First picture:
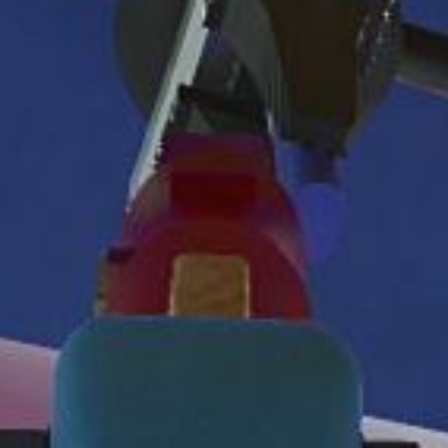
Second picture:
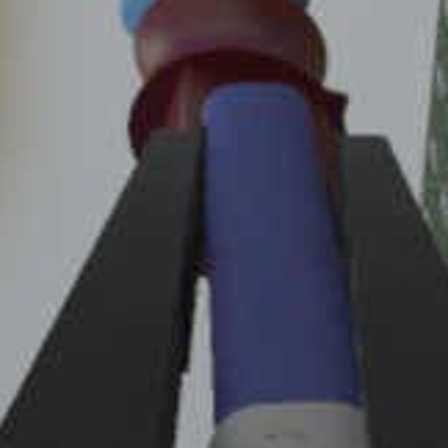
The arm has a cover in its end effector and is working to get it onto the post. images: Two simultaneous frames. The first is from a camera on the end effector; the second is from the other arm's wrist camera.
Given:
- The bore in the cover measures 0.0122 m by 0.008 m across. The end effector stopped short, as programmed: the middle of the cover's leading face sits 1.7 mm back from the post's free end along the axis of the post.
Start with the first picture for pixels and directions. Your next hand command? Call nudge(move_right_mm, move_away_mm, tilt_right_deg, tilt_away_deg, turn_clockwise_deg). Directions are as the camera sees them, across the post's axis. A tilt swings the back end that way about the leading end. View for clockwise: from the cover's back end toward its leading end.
nudge(13.0, 4.4, 0, 0, 16)
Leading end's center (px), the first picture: [213, 200]
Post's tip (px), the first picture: [313, 223]
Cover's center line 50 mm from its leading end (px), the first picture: [208, 351]
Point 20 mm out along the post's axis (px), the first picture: [321, 276]
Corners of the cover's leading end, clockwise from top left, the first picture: [161, 131], [269, 134], [264, 269], [157, 265]
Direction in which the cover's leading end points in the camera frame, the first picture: [0.00, -0.17, 0.99]
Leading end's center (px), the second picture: [246, 228]
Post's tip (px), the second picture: [255, 115]
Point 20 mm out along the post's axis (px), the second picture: [247, 42]
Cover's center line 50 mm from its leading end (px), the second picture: [230, 48]
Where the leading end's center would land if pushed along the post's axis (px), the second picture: [247, 236]
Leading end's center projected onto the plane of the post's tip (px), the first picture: [213, 196]
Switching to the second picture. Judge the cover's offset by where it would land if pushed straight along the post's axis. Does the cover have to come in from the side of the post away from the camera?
Yes
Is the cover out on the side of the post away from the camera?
Yes
